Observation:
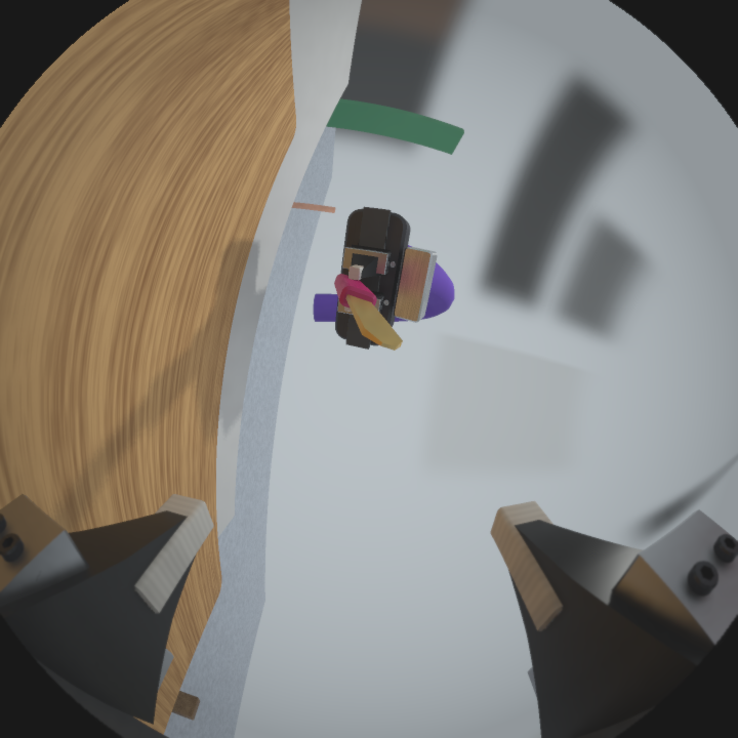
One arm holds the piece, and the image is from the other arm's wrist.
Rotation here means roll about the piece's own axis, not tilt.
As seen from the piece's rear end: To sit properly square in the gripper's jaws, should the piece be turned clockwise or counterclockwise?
Clockwise

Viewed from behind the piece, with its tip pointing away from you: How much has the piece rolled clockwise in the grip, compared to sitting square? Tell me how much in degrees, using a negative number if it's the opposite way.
-14
